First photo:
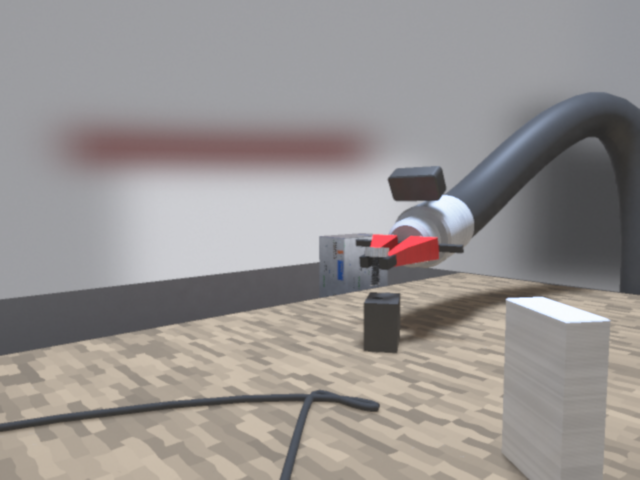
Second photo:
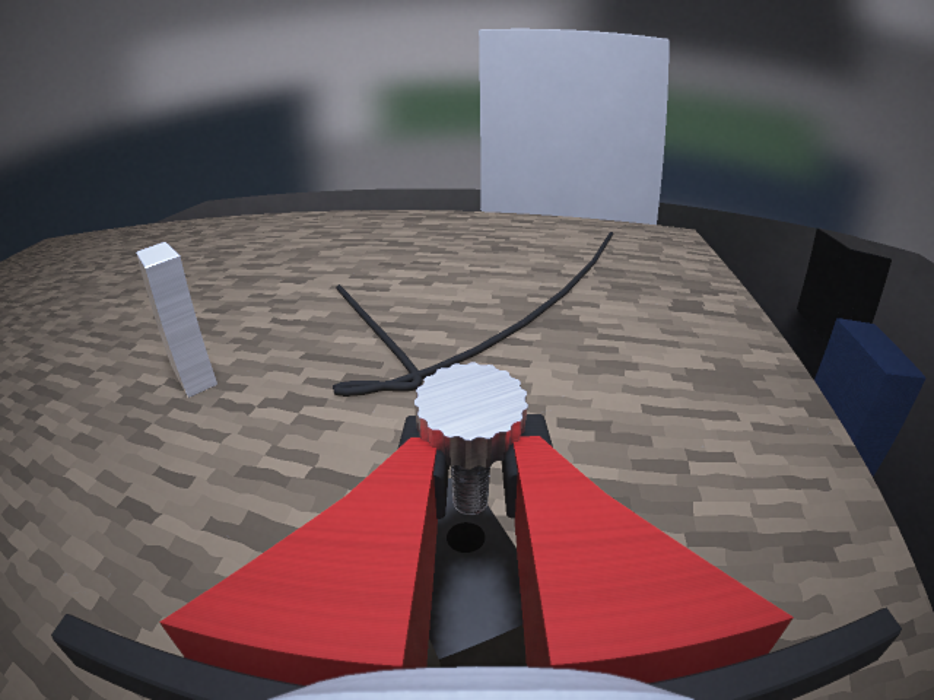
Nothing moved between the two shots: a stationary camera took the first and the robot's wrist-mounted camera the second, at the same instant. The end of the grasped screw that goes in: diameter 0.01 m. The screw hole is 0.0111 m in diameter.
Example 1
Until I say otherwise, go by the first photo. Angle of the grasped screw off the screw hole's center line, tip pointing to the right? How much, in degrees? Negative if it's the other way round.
-2.2
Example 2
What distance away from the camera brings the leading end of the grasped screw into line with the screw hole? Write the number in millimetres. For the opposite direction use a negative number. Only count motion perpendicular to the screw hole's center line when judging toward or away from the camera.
1.6
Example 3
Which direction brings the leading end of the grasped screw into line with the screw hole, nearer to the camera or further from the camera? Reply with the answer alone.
Further
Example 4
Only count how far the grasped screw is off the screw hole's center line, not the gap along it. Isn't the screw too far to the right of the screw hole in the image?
No
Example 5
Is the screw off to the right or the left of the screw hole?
It's off to the left.
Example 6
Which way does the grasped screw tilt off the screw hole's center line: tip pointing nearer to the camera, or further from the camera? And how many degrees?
5.9° nearer
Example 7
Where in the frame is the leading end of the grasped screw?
(375, 285)
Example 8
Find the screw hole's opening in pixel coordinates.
(377, 298)
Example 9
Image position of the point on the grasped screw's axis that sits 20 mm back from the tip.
(376, 265)
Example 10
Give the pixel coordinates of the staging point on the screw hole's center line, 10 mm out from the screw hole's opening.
(377, 288)
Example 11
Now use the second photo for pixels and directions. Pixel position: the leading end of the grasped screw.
(470, 501)
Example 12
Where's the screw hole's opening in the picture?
(465, 537)
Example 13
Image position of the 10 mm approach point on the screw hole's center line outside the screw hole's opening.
(465, 516)
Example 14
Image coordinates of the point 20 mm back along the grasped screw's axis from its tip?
(470, 454)
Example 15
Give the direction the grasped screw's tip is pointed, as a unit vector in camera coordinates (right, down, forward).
[0.00, 0.80, 0.60]
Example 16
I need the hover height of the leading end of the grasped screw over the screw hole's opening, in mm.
13.1
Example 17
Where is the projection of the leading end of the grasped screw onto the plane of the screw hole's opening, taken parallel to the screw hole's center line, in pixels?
(470, 529)
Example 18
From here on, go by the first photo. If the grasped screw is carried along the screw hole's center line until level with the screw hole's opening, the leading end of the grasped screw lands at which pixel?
(375, 298)
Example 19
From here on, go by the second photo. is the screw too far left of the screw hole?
no
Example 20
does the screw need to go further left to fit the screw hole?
yes
